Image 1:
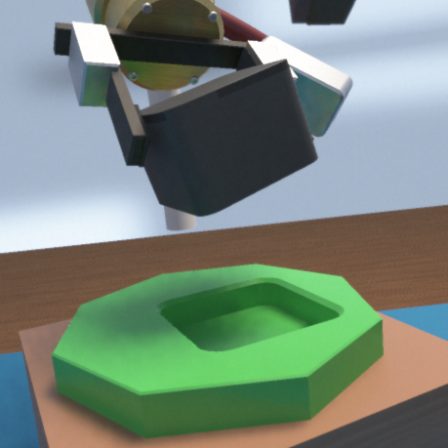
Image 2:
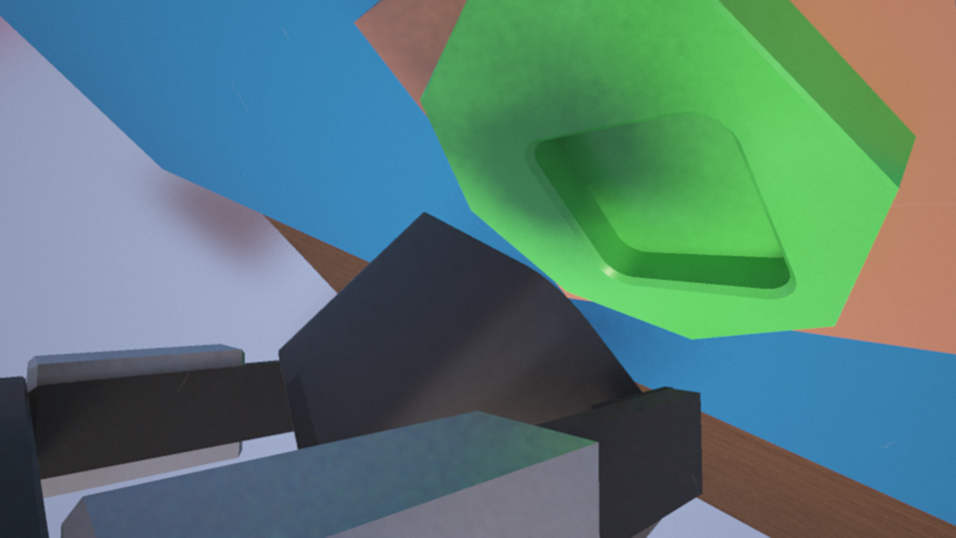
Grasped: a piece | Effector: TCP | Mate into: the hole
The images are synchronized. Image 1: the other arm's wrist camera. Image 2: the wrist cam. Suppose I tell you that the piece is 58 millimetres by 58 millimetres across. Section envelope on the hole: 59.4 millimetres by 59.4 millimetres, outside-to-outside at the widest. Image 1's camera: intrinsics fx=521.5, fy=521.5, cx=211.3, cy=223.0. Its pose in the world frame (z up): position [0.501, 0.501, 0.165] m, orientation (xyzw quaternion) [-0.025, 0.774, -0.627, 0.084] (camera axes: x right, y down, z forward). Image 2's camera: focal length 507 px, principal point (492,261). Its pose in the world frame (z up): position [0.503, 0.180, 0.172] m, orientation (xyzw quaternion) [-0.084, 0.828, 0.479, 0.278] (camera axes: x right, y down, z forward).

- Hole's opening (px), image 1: (244,308)
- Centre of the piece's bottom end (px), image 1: (234,181)
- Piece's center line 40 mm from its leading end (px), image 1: (201,93)
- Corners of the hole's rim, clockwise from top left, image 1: (154,304), (269,276), (348,312), (210,353)
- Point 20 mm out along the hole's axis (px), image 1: (240,262)
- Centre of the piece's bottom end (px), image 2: (549,331)
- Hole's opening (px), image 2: (649,218)
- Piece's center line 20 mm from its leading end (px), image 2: (480,403)
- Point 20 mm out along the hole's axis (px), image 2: (617,273)
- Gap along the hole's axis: 50.6 mm
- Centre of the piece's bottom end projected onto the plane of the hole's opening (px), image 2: (653,164)
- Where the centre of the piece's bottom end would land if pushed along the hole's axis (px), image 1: (244,291)
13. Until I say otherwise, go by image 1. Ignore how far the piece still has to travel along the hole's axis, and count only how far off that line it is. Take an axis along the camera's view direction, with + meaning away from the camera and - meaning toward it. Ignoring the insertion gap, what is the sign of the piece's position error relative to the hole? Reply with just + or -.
+
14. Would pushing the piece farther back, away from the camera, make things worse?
Yes
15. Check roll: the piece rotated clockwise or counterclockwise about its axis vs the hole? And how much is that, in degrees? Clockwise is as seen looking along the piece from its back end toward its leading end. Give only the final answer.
0°
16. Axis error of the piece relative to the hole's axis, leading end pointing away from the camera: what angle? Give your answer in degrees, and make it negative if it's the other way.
7
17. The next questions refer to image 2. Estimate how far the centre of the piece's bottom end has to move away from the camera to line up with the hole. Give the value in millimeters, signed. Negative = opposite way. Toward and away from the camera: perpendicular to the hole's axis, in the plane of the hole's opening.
19.7
